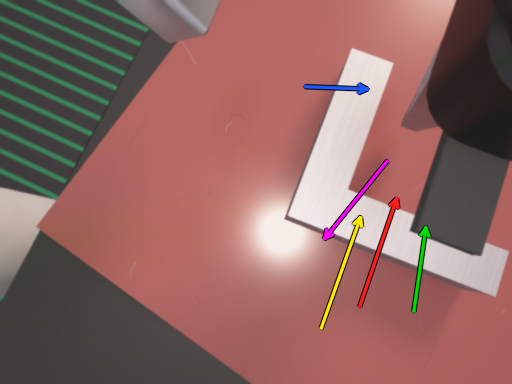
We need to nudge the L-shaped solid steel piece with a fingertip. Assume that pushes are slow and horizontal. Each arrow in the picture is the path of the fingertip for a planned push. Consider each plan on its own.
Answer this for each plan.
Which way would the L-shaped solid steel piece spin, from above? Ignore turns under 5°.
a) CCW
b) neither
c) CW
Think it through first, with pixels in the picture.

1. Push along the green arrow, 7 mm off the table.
Center of mass: [369, 189]
Path: [413, 311] to [425, 227]
Looking along the push, its line passes 35 mm right of the center of mass.
Pushing on the right turns it counterclockwise.
Answer: a

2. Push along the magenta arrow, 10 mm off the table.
Center of mass: [369, 189]
Path: [387, 161] to [324, 238]
Looking along the push, its line passes 1 mm right of the center of mass.
That leaves almost no lever to turn it.
Answer: b

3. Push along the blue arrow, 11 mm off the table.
Center of mass: [369, 189]
Path: [305, 86] to [367, 89]
Looking along the push, its line passes 56 mm left of the center of mass.
Pushing on the left turns it clockwise.
Answer: c
